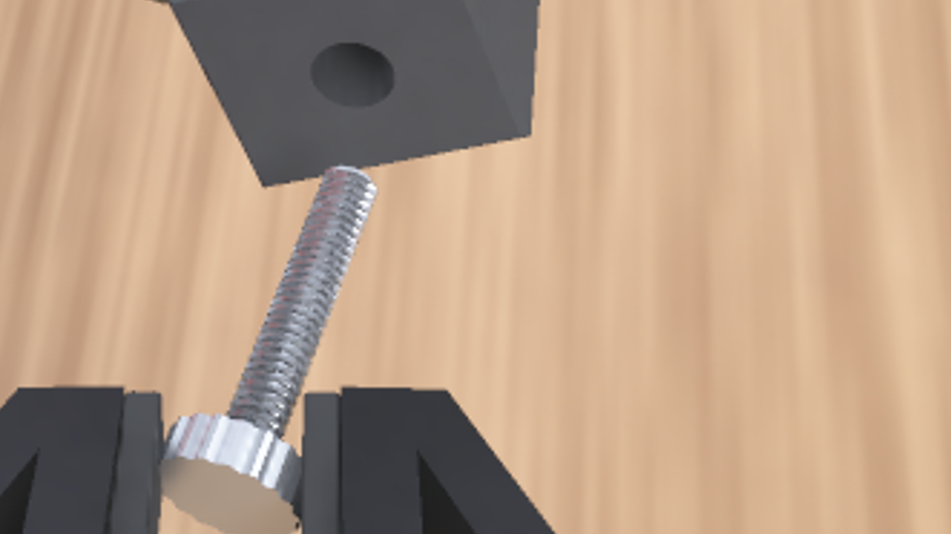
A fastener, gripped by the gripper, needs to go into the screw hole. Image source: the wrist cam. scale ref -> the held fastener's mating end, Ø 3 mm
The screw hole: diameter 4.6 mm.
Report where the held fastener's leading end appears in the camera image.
(351, 182)
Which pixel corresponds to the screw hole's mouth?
(352, 75)
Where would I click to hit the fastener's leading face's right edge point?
(379, 191)
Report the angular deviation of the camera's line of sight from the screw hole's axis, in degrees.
41
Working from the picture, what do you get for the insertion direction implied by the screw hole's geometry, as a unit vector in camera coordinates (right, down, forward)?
[0.13, -0.57, 0.81]
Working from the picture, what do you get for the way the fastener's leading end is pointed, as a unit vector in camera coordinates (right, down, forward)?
[0.33, -0.70, 0.64]
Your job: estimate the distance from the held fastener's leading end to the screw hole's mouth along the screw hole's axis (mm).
7.2
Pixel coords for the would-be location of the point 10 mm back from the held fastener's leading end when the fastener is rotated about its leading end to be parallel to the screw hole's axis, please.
(327, 328)
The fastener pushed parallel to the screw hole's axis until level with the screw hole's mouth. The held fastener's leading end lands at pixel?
(366, 90)
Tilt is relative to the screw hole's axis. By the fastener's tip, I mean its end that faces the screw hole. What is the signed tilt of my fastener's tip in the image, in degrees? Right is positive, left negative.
10°
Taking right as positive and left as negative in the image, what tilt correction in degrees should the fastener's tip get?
-10°
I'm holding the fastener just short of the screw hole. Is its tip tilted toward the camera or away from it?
Toward the camera.
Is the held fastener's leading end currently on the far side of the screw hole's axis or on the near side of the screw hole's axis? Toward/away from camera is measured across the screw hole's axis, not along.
far side
